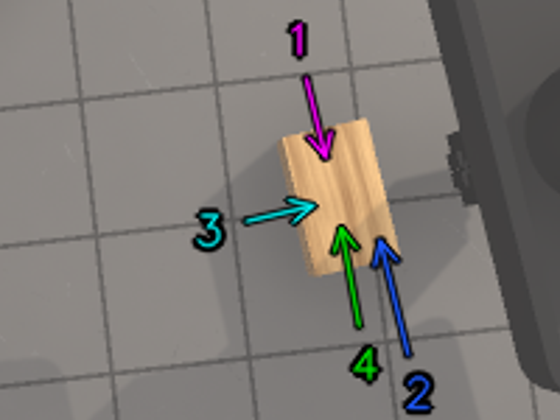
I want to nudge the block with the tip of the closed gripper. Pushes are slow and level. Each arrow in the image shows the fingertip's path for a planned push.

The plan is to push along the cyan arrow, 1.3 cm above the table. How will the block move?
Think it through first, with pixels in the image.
The push goes from (246, 221) to (312, 206).
In the image, it goes mostly right.
The center of mass is at (337, 198).
The push's line passes through the center of mass.
Pushing right, through the center of mass, slides it with almost no turn.
Answer: It slides along with almost no turn.
